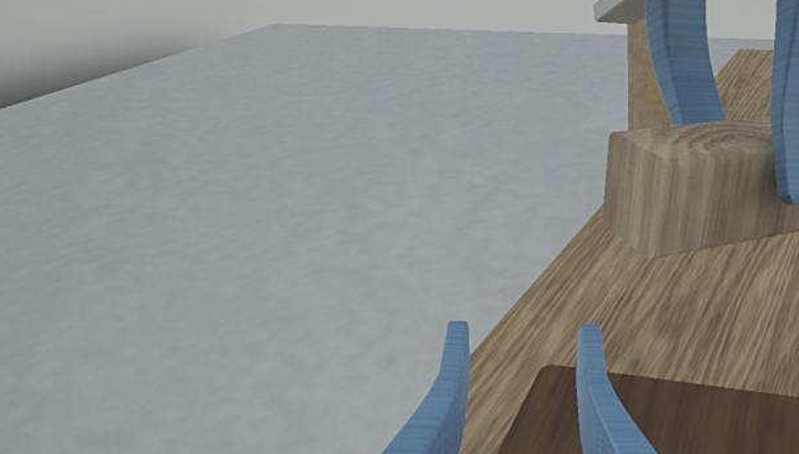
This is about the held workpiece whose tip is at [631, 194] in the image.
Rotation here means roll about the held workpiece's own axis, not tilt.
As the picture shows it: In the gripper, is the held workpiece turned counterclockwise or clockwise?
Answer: Clockwise
